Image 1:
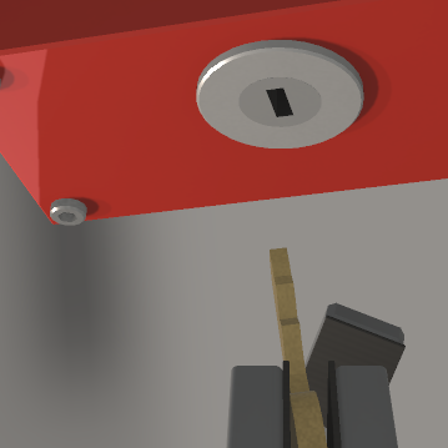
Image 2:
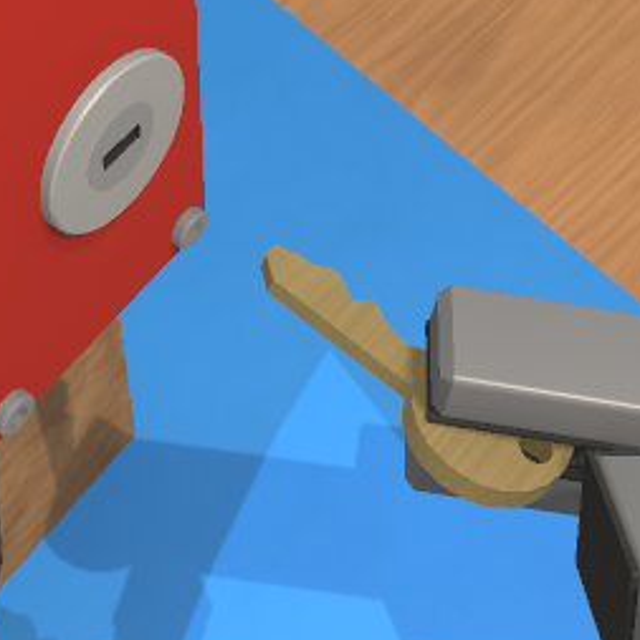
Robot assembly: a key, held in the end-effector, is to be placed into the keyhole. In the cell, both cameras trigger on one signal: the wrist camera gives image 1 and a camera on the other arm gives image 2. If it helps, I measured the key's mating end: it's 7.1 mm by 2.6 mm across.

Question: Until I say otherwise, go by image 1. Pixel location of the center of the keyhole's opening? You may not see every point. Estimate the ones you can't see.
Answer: (279, 102)
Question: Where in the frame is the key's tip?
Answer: (277, 252)
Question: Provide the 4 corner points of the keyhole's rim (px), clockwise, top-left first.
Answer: (265, 89), (283, 87), (293, 114), (276, 117)
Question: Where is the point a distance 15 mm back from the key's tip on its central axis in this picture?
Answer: (291, 345)
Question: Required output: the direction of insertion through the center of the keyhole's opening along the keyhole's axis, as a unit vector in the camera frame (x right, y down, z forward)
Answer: [0.01, -0.79, 0.62]
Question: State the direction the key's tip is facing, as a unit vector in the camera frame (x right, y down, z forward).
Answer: [-0.13, -0.78, 0.61]
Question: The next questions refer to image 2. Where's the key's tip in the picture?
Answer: (268, 255)
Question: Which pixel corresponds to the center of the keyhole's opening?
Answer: (121, 146)
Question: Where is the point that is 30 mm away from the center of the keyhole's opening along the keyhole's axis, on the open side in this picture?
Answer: (311, 262)
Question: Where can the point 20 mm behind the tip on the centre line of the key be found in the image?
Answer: (401, 357)
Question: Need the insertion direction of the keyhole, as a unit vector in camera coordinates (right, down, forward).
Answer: [-0.80, -0.46, 0.39]
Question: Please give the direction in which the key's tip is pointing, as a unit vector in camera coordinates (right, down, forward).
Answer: [-0.77, -0.56, 0.30]
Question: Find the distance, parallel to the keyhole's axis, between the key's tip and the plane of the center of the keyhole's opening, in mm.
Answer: 25.5 mm
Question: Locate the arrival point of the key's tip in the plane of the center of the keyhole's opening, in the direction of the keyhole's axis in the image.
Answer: (107, 156)
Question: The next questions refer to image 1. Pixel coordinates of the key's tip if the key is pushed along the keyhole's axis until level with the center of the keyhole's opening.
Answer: (279, 112)
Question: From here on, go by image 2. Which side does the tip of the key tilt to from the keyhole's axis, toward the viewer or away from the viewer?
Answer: toward
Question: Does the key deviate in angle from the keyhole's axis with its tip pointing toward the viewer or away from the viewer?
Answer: toward
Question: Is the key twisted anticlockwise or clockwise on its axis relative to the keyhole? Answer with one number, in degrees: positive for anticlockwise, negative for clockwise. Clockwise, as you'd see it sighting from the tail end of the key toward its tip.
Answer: -13
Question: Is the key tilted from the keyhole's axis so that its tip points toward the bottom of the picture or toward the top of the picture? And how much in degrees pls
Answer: 6 degrees up
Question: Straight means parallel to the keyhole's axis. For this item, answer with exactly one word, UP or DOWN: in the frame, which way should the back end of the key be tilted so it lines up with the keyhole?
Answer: UP
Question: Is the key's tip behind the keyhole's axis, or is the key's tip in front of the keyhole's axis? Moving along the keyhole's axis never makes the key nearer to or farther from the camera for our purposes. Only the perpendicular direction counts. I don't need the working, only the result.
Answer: in front
